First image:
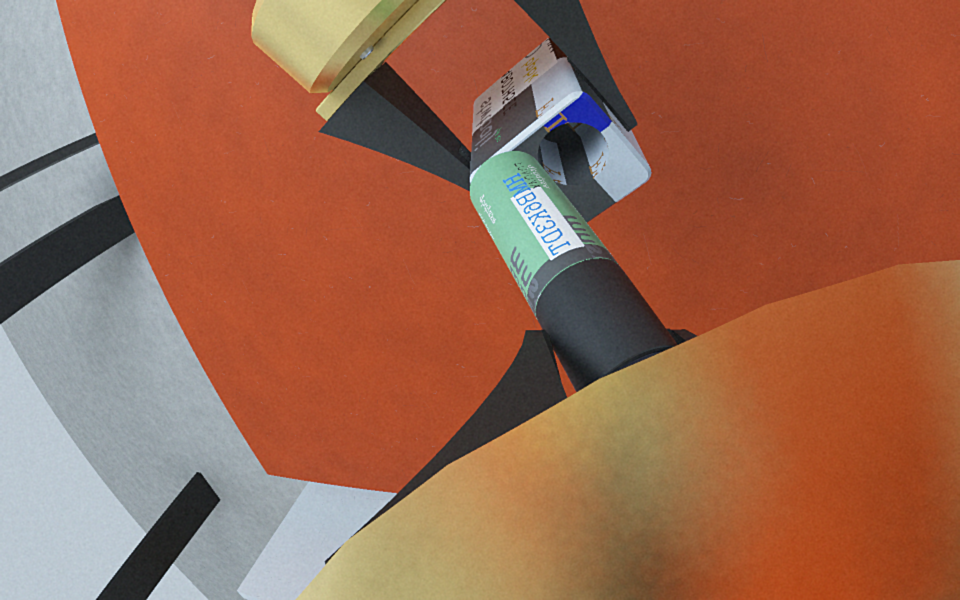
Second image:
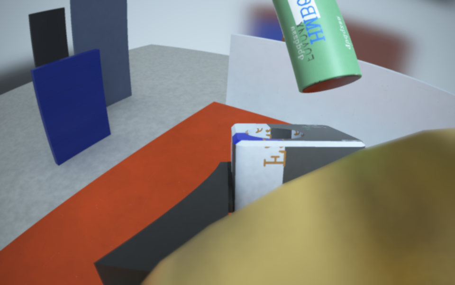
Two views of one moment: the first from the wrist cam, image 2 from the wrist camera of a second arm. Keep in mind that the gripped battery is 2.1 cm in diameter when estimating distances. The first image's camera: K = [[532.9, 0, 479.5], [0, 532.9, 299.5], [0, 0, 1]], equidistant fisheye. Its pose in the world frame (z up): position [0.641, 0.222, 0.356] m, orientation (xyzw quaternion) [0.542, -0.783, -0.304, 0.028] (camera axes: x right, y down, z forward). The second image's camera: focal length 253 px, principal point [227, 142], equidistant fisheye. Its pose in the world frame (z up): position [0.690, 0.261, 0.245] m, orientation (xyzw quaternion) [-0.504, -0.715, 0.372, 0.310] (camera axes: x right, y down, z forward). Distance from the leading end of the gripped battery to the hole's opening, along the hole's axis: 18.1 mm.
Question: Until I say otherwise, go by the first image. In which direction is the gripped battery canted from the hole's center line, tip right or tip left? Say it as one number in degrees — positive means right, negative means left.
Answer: -18

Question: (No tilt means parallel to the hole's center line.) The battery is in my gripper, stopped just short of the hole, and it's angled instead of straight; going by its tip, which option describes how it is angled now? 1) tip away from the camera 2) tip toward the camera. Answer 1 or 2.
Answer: 2
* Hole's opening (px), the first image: [573, 154]
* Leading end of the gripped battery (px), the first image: [506, 184]
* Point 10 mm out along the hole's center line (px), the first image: [578, 171]
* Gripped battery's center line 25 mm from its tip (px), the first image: [543, 239]
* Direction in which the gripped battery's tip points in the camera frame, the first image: [-0.31, -0.67, 0.67]
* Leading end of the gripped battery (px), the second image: [330, 85]
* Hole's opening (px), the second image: [274, 132]
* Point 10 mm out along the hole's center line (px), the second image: [275, 105]
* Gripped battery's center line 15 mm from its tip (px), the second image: [317, 41]
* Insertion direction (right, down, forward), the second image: [-0.01, 0.98, 0.22]
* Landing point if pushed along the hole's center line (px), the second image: [327, 141]
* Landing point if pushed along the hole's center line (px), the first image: [504, 153]

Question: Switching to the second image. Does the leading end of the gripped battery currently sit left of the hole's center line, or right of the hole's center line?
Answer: Right
